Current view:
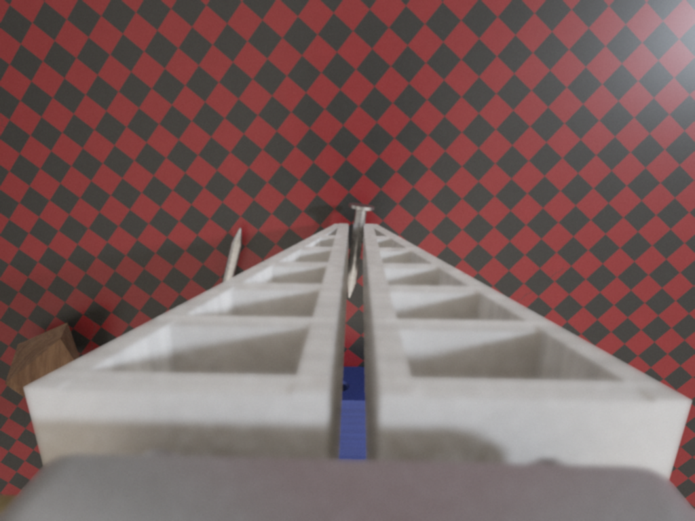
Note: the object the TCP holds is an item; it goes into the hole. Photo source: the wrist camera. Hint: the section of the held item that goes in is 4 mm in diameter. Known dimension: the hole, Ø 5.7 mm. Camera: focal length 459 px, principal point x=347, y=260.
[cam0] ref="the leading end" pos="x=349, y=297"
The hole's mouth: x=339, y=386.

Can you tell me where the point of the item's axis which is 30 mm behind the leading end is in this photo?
x=360, y=213

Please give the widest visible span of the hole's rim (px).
15 px

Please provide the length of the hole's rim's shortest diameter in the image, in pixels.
9 px

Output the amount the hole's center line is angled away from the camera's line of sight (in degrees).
56 degrees

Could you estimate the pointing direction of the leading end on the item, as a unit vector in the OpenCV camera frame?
[-0.13, 0.96, 0.25]

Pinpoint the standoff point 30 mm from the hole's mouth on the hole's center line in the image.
x=340, y=313

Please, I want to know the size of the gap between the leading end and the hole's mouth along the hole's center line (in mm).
36 mm

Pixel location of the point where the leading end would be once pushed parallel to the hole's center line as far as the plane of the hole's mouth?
x=348, y=385

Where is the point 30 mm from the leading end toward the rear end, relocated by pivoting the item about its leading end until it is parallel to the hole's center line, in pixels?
x=350, y=214

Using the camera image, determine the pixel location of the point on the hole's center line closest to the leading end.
x=340, y=297

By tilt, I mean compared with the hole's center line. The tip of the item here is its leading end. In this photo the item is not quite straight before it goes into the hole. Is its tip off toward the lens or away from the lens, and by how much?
Toward the lens, 4°

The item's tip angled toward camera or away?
toward

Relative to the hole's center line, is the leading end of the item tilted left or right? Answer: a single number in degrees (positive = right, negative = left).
-7
